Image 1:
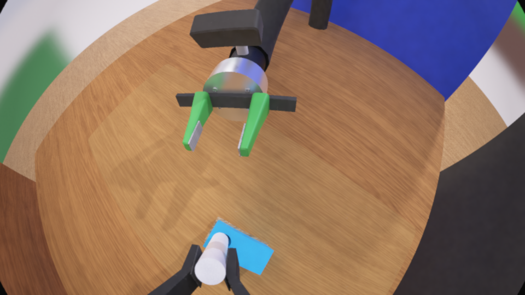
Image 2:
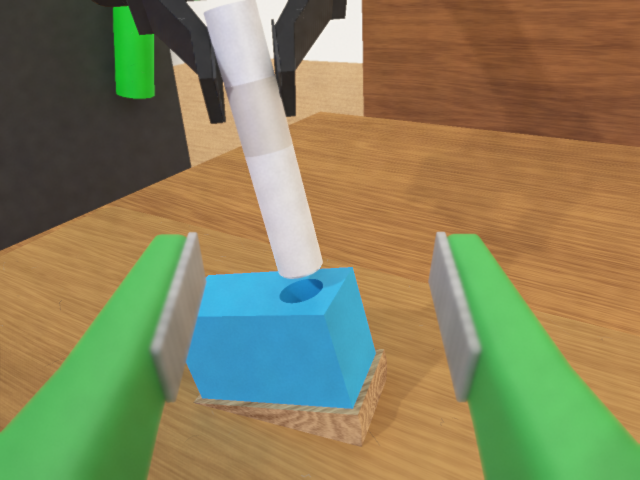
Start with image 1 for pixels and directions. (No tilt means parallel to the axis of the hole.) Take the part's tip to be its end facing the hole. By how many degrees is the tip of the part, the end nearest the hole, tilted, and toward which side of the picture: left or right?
2° to the right
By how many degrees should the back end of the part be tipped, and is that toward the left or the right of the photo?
2°, toward the right.
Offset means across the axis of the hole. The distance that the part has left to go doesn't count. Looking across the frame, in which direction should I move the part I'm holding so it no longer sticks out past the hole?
To the right.
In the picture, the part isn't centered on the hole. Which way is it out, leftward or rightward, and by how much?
Leftward, 2.5 mm
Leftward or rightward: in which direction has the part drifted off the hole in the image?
Leftward
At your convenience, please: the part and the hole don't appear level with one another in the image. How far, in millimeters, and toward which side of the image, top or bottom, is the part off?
Toward the top, 2.6 mm
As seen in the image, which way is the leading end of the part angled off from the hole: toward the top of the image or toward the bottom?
top
